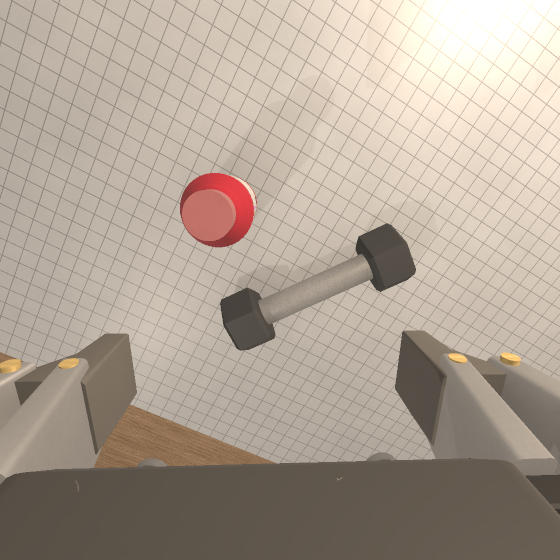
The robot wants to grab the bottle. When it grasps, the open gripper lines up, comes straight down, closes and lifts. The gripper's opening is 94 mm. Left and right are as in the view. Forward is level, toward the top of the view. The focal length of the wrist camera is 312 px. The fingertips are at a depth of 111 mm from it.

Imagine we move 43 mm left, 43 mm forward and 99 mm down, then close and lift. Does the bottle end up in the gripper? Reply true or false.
true

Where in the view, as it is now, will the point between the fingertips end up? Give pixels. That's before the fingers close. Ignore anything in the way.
(195, 213)

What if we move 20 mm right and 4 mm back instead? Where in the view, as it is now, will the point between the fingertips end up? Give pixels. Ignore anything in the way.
(323, 372)

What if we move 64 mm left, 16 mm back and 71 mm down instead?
(158, 323)

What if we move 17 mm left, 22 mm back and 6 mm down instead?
(223, 405)

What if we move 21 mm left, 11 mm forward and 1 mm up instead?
(206, 336)

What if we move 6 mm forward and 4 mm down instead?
(267, 340)

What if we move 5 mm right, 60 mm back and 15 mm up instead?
(283, 530)

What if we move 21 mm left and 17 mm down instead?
(216, 340)
